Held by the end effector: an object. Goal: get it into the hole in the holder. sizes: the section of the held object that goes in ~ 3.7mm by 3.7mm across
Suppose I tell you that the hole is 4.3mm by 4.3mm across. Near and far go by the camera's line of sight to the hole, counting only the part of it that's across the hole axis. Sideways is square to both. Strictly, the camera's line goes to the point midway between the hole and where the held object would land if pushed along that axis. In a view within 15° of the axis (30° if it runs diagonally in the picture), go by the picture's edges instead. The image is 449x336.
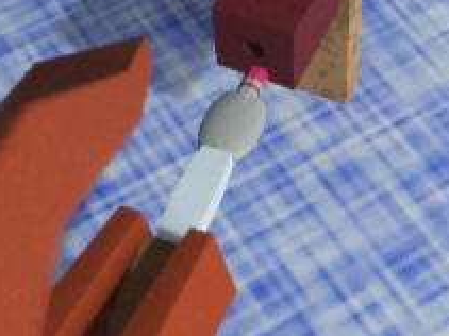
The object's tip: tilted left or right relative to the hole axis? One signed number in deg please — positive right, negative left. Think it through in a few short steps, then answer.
Tip at (257, 72)
30 mm back along its center line: (192, 206)
If it were straight, that would be at (181, 202)
The difference has a component of 11.5 px right
At about 6.07 px/mm, that's 11.5 / 6.07 = 1.9 mm
Its rear end leans asin(1.9 / 30) = 4° that way, so its tip points left
So: -4
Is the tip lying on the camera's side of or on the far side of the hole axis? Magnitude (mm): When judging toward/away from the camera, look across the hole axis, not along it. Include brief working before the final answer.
Tip at (257, 72), hole at (253, 49)
Gap along the axis ≈ 3.0 mm
Pushed straight in, it lands at (264, 60)
Its miss has a component of 3.8 px away from the camera
Scale that way ≈ 3.17 px/mm
Offset = 3.8 / 3.17 = 1.2 mm
So: far side, 1.2 mm
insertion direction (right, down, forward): [0.40, -0.70, 0.59]
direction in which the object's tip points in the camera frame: [0.34, -0.72, 0.61]
